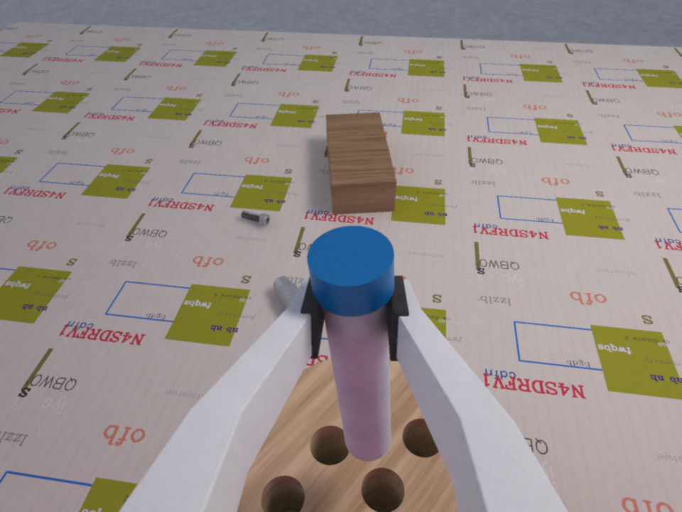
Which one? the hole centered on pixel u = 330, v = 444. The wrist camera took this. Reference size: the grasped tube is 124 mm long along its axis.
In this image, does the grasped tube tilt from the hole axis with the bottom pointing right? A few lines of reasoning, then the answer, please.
Bottom at (368, 439)
50 mm back along its center line: (362, 383)
If it were straight, that would be at (370, 384)
The difference has a component of 8.0 px left
At about 2.45 px/mm, that's 8.0 / 2.45 = 3.3 mm
Its upper end leans asin(3.3 / 50) = 4° that way, so its bottom points right
So: Yes
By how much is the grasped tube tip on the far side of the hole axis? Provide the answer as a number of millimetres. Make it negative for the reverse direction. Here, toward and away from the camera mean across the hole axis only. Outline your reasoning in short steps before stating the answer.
Bottom at (368, 439), hole at (330, 444)
Gap along the axis ≈ 39.9 mm
Pushed straight in, it lands at (366, 472)
Its miss has a component of 28.2 px closer to the camera
Scale that way ≈ 1.82 px/mm
Offset = 28.2 / 1.82 = 15.5 mm
So: -15.5
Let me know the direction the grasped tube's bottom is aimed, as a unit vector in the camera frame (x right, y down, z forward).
[0.08, 0.72, 0.69]
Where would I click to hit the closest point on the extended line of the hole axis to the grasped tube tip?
(327, 409)
